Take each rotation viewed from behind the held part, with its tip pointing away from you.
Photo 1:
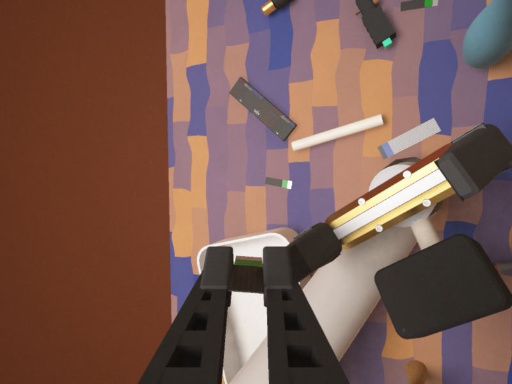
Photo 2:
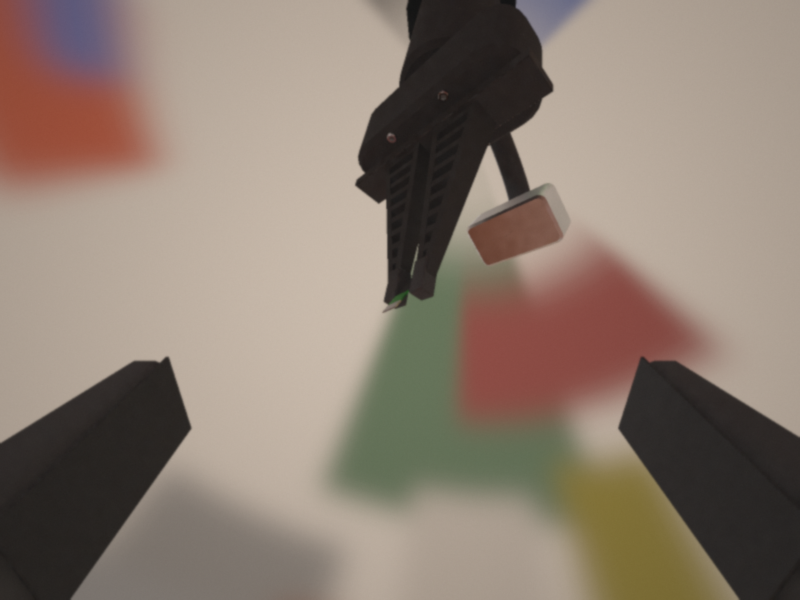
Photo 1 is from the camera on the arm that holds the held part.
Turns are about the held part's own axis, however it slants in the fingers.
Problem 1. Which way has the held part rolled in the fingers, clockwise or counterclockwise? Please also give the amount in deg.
clockwise, 5°
